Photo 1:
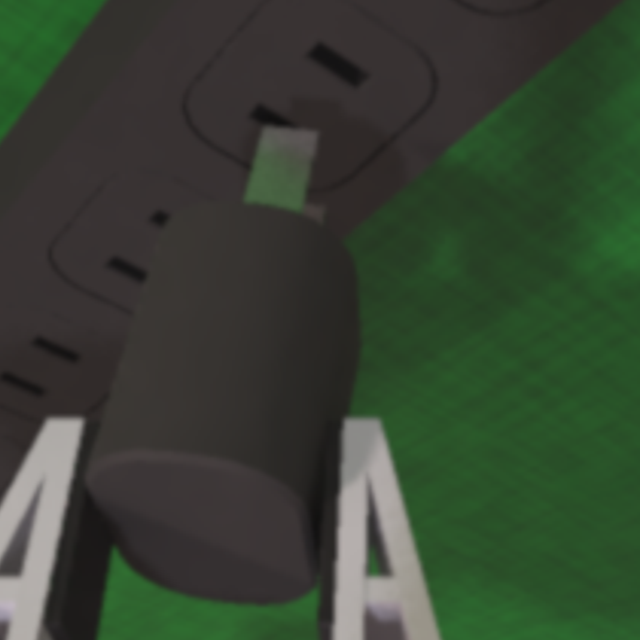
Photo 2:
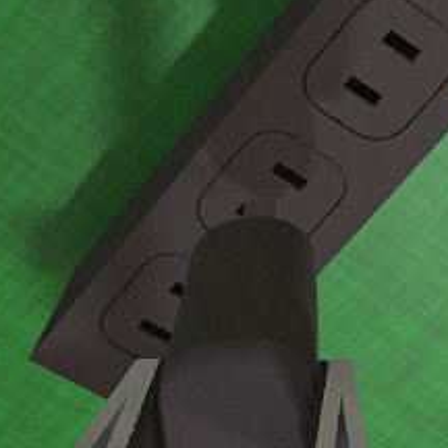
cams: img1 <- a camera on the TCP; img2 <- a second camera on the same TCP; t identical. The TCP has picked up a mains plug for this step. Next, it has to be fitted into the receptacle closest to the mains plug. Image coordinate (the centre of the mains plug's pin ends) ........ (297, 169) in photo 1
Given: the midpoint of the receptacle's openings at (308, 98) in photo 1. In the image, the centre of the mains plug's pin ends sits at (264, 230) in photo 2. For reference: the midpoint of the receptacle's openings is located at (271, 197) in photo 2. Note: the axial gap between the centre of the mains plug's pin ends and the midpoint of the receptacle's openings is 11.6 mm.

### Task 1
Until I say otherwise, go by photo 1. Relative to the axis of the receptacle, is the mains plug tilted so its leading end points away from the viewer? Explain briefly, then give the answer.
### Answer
If it were straight, the mains plug would be seen about 45° from end-on
It's seen about 49° from end-on
Its tail end leans 49 - 45 = 4° away from the viewer, so its leading end points toward the viewer
Answer: no
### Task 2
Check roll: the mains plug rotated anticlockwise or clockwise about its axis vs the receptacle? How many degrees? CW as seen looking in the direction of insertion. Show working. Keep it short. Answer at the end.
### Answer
Across its leading end, its midline runs from (271, 167) to (323, 172)
Matched to the receptacle, that would run from (275, 155) to (318, 183)
So it's rolled about 39° anticlockwise
Answer: anticlockwise, 39°
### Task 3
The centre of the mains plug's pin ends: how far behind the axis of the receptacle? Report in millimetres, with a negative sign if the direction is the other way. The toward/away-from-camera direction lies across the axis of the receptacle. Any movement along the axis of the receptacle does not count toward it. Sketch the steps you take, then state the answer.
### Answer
Photo 1: leading end at (297, 169), receptacle at (308, 98)
Photo 2: leading end at (264, 230), receptacle at (271, 197)
Let g be the gap along the axis, d the offset away from photo 1's camera, and s the offset to the right in photo 1
s ≈ -0.1 mm
In photo 1 it looks 8.3 mm out along the axis: 0.66 g + 0.75 d = 8.3
In photo 2 it looks 6.2 mm out along the axis: 0.6 g - 0.8 d + 0.06 s = 6.2
Solving: g = 11.5 mm, d = 0.9 mm
Answer: 0.9
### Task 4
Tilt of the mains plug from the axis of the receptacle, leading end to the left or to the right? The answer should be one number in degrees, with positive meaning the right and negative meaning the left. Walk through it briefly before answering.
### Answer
Leading end at (297, 169)
30 mm back along its center line: (245, 379)
If it were straight, that would be at (266, 372)
The difference has a component of 19.6 px to the left
At about 9.6 px/mm, that's 19.6 / 9.6 = 2.0 mm
Its tail end leans asin(2.0 / 30) = 4° that way, so its leading end points to the right
Answer: 4
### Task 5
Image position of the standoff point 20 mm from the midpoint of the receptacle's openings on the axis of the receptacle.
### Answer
(290, 216)
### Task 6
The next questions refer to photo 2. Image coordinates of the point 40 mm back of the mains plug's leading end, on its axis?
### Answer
(245, 388)
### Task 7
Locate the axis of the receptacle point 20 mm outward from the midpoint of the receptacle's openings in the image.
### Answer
(256, 263)
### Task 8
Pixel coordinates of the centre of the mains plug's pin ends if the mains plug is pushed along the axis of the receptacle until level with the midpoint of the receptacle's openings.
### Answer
(272, 194)
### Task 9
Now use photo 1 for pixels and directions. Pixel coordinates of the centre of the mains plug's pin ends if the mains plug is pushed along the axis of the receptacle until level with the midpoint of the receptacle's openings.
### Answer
(307, 103)
